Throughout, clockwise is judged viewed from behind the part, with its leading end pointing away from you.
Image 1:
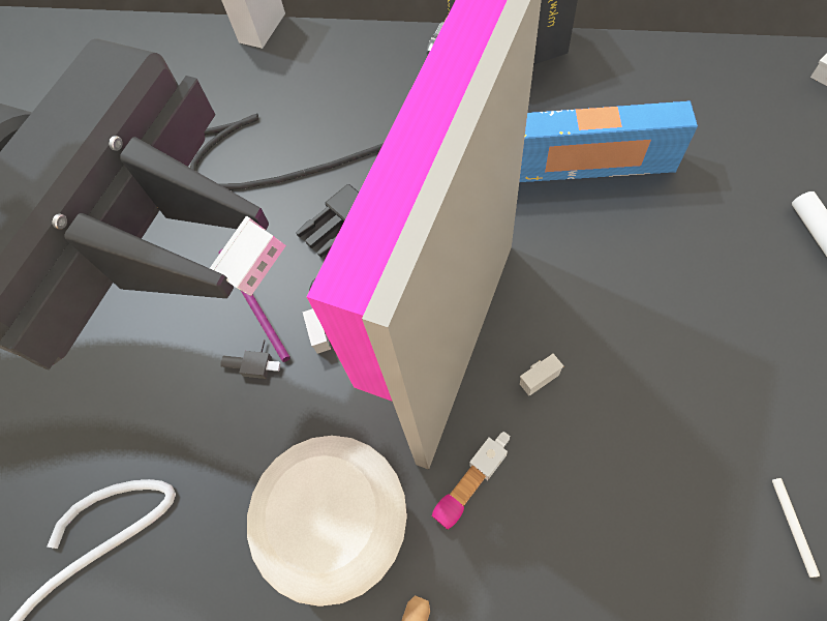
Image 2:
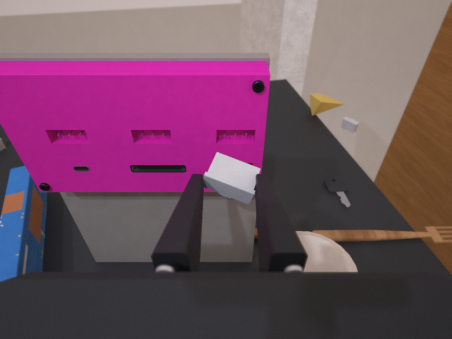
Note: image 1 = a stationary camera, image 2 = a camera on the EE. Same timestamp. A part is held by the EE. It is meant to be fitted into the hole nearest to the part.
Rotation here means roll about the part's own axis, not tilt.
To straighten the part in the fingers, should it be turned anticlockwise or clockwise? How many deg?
12° anticlockwise
